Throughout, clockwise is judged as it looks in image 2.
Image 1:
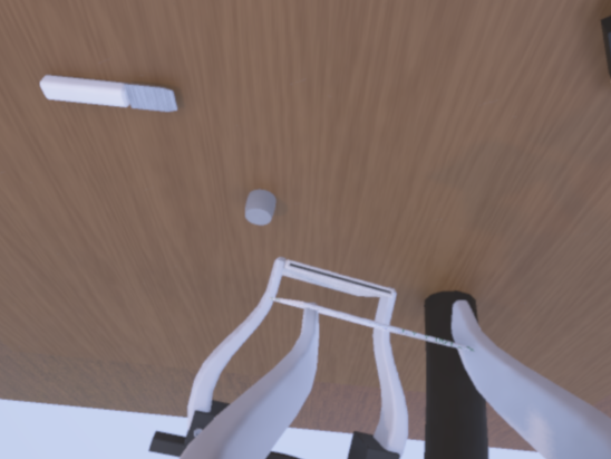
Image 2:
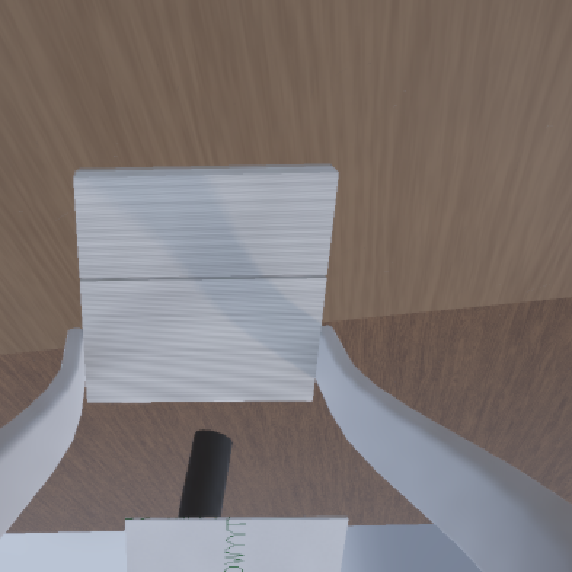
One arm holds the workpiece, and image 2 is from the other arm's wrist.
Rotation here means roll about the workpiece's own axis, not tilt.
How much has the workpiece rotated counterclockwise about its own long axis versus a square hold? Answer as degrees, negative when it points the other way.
16

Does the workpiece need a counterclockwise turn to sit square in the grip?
no
